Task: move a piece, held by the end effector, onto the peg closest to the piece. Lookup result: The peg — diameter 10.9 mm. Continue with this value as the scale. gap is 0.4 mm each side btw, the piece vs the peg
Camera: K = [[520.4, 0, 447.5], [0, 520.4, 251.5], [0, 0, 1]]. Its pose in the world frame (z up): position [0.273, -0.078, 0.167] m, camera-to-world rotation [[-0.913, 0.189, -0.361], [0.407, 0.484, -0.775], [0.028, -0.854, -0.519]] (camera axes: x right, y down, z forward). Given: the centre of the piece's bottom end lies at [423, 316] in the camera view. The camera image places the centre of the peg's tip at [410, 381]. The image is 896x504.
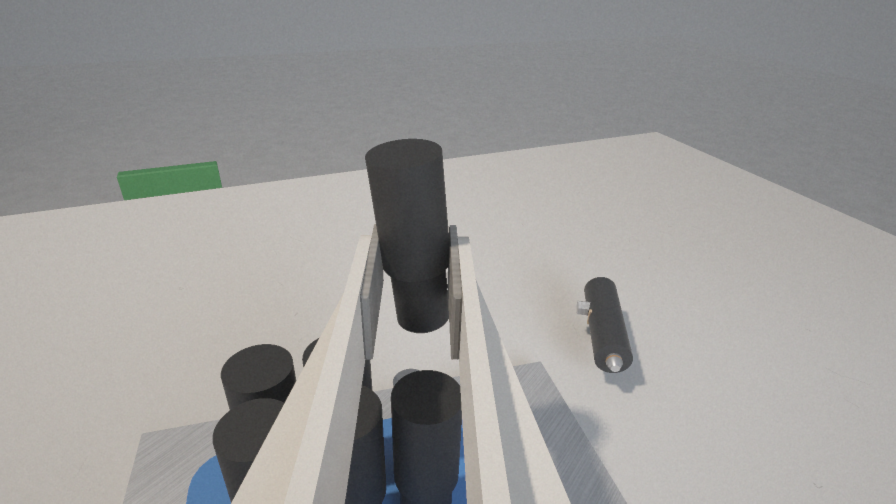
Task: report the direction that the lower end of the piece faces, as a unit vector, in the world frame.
[-0.10, 0.01, -0.99]
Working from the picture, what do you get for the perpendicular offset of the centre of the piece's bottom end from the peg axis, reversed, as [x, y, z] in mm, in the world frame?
[5.5, 3.4, 0.0]
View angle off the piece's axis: 50°
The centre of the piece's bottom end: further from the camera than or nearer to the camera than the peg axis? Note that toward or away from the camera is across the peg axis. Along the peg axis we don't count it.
Further
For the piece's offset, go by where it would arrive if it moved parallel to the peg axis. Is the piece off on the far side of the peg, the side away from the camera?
Yes
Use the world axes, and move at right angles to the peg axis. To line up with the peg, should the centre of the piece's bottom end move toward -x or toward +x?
+x
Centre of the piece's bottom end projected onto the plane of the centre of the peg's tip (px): [423, 369]
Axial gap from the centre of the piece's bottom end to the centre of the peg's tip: 21.0 mm
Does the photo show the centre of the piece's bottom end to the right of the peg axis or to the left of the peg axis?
Right
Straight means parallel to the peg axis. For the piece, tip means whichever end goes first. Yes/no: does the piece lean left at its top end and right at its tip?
yes
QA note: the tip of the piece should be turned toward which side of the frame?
Left
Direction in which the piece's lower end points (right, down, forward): [0.07, 0.84, 0.54]
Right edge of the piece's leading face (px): [449, 313]
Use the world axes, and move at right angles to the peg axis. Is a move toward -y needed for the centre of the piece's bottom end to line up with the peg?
No
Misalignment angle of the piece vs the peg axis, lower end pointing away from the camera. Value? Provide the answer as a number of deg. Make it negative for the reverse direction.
+1
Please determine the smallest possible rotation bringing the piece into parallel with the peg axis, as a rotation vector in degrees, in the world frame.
[-1, -6, 0]
